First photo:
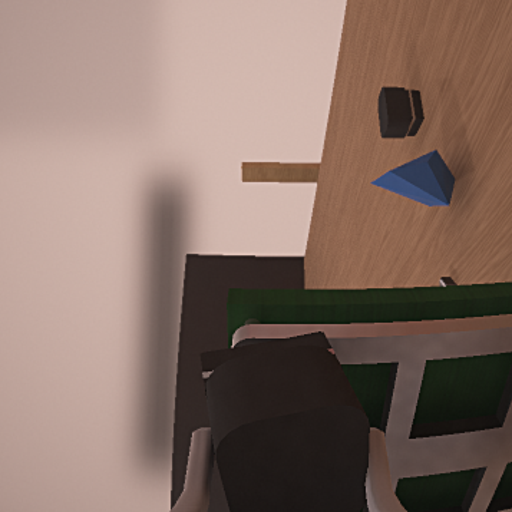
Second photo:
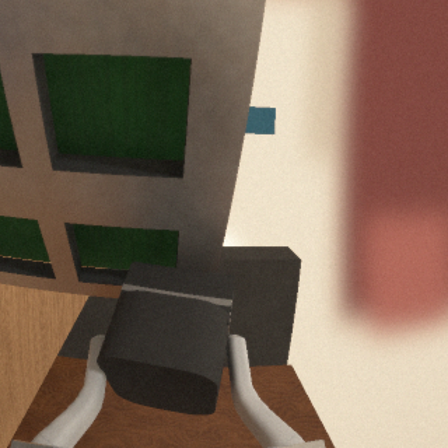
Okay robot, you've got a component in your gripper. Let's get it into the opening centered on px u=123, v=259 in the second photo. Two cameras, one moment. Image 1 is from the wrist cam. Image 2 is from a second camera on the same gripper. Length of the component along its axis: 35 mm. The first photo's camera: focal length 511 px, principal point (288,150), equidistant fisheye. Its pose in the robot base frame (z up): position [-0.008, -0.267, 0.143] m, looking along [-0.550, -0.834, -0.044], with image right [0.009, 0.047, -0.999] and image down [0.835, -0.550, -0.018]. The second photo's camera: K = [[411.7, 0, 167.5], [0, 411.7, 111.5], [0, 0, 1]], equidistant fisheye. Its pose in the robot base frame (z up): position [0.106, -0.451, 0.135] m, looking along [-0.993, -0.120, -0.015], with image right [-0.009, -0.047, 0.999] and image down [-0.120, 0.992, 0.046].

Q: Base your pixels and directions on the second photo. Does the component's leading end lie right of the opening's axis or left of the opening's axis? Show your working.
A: Leading end at (185,293), opening at (123,259)
Gap along the axis ≈ 4.0 mm
Pushed straight in, it lands at (185,283)
Its miss has a component of 63.3 px right
Scale that way ≈ 3.13 px/mm
Offset = 63.3 / 3.13 = 20.2 mm
Answer: Right
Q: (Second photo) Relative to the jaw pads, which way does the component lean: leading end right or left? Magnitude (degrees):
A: 13° right
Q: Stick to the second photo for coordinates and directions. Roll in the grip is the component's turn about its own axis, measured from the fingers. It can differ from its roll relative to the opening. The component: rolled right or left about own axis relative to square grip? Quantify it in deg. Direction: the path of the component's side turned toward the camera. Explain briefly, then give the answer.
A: Across its leading end, its midline runs from (141,286) to (230,299)
Square in the fingers, that would run from (140,285) to (230,301)
So it's rolled about 4° left
Answer: 4° left
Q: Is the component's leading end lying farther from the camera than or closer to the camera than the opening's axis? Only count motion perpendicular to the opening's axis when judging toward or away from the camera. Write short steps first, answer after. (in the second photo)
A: The second photo: leading end at (185,293), opening at (123,259)
The first photo: leading end at (267,385), opening at (335,407)
Let g be the gap along the axis, d the offset away from the second photo's camera, and s the offset to the right in the second photo
s ≈ 20.2 mm
In the second photo it looks 8.9 mm out along the axis: 0.83 g + 0.55 d - 0.05 s = 8.9
In the first photo it looks -8.8 mm out along the axis: 0.7 g - 0.7 d - 0.16 s = -8.8
Solving: g = 4.0 mm, d = 12.0 mm
Answer: Farther
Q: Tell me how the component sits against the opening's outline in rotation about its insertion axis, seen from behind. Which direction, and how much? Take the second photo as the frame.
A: Counterclockwise, 6 degrees
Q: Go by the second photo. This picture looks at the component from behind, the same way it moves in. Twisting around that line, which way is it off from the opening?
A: Counterclockwise.
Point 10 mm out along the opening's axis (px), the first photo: (339,431)
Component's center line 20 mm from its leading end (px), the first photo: (283,437)
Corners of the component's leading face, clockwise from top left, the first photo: (203,352), (319,331), (323,412), (220,432)
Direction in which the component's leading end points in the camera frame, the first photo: [-0.23, -0.25, 0.94]
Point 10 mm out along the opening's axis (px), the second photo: (120,286)
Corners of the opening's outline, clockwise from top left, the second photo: (63,222), (179,230), (174,289), (78,282)
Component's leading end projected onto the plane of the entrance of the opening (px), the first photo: (267,376)
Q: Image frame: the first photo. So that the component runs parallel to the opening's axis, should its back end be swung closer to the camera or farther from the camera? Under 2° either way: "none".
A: none
